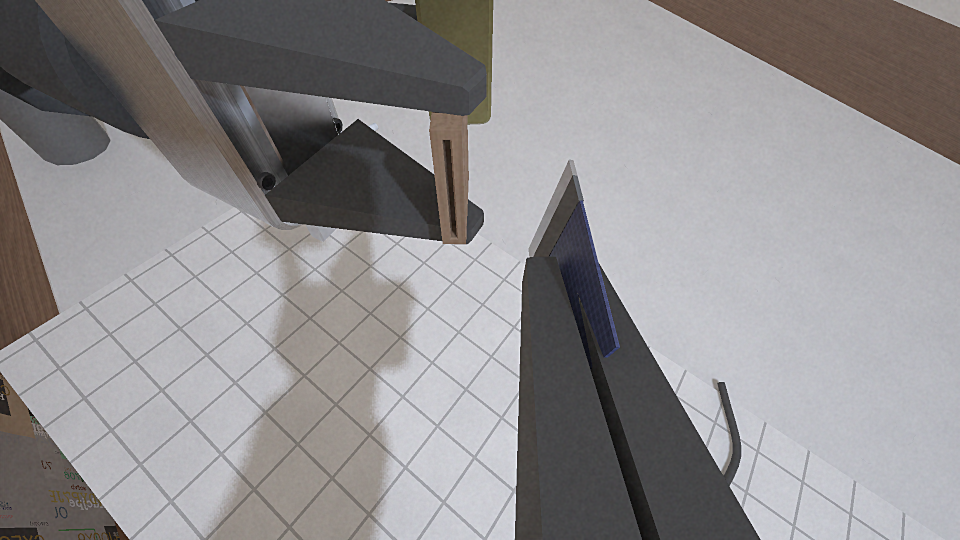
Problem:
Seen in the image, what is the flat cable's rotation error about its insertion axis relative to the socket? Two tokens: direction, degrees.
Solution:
clockwise 10

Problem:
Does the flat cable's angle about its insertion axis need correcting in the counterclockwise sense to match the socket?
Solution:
Yes.

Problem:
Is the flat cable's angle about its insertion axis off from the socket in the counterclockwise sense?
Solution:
No.

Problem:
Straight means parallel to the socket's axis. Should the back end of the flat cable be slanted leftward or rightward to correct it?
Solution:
It should be slanted leftward.

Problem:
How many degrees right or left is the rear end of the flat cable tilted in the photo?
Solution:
3° right.

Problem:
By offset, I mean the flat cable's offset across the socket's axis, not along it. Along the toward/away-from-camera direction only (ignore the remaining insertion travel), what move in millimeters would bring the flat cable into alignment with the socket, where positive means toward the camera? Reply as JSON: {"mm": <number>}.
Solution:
{"mm": 3.7}

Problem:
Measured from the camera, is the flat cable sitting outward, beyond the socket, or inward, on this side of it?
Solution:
Outward

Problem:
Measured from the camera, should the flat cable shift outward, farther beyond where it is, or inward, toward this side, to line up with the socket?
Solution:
Inward

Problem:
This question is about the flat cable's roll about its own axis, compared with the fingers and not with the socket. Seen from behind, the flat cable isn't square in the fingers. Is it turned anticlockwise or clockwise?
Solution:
clockwise

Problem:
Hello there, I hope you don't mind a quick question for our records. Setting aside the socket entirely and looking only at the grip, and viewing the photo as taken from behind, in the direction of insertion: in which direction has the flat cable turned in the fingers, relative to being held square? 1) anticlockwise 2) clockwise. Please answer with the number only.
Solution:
2

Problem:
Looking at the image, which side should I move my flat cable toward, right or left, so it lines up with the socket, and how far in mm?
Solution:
Left, 19.8 mm

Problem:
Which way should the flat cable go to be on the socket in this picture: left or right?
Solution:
left
